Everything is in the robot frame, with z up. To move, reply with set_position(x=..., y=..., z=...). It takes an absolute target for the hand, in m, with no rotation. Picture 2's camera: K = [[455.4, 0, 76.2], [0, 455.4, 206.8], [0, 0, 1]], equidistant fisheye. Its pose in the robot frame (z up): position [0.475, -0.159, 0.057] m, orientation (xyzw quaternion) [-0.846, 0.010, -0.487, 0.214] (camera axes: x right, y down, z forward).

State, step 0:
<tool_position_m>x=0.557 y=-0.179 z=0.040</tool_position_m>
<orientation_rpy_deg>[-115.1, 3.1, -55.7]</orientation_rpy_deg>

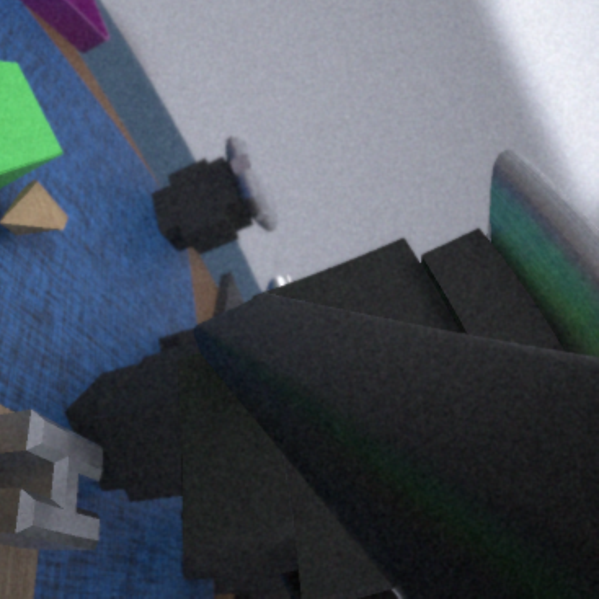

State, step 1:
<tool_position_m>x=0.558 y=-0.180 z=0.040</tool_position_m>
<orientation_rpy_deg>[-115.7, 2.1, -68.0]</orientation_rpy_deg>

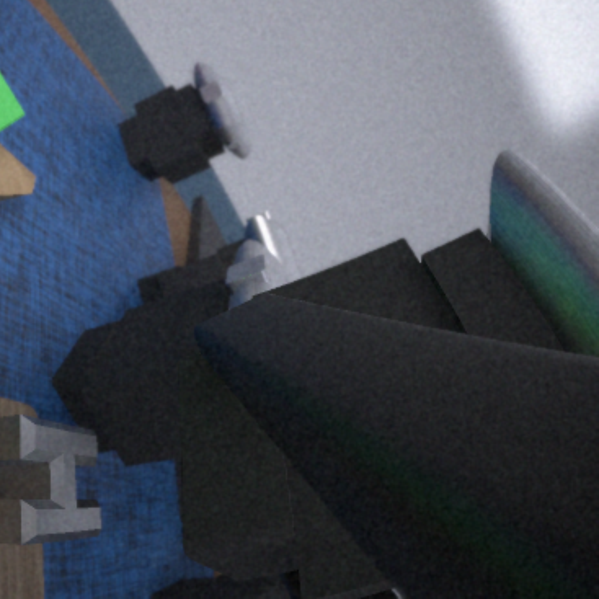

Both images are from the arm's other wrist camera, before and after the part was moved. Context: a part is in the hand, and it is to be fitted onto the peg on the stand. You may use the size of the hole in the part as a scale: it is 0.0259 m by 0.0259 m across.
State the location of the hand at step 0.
x=0.557 y=-0.179 z=0.040
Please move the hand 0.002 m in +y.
set_position(x=0.558, y=-0.178, z=0.040)
